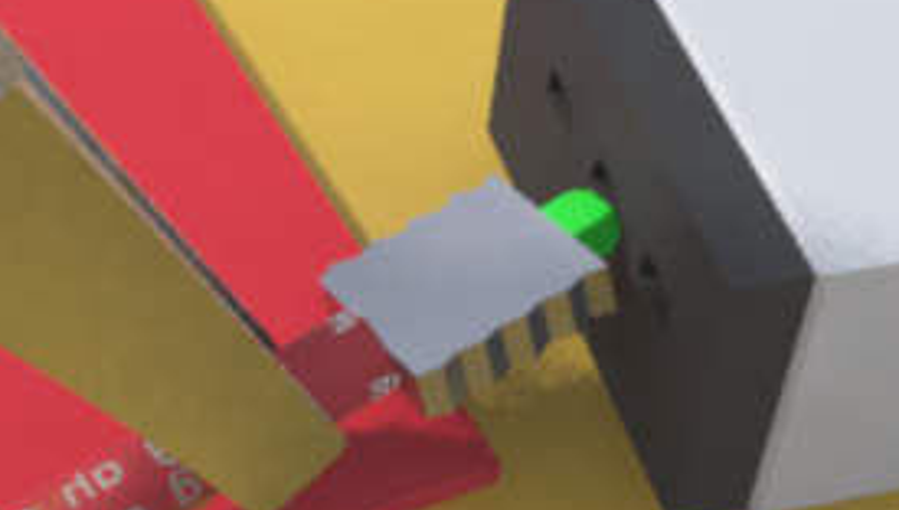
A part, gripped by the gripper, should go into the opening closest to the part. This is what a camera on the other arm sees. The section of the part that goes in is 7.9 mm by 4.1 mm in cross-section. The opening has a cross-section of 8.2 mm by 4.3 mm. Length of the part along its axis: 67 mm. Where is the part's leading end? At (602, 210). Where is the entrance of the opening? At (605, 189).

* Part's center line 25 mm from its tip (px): (400, 330)
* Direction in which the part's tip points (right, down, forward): [0.82, -0.46, 0.34]
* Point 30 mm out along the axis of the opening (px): (325, 230)
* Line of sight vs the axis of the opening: 70°
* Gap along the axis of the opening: 1.2 mm
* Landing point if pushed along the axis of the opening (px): (612, 208)

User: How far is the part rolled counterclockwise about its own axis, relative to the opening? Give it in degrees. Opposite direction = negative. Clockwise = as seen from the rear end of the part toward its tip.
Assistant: 11

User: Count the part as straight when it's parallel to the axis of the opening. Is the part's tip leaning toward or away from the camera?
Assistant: It's leaning away from the camera.

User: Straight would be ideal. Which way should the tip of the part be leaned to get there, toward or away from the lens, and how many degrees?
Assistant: Toward the lens, 4°

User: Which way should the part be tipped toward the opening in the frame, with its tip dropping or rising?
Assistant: dropping
